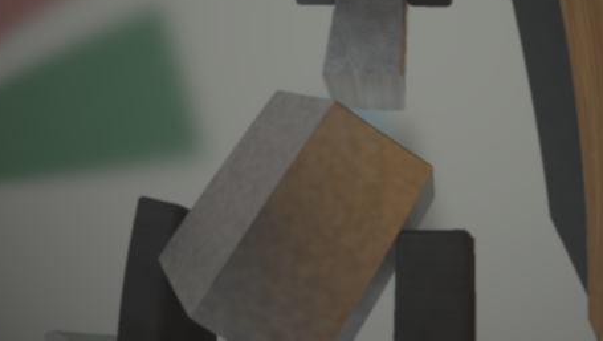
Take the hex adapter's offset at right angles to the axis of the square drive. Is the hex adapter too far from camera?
No

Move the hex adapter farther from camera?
Yes

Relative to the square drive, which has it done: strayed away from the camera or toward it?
toward

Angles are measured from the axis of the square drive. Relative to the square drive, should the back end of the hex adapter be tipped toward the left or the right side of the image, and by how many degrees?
Toward the right side, 26 degrees
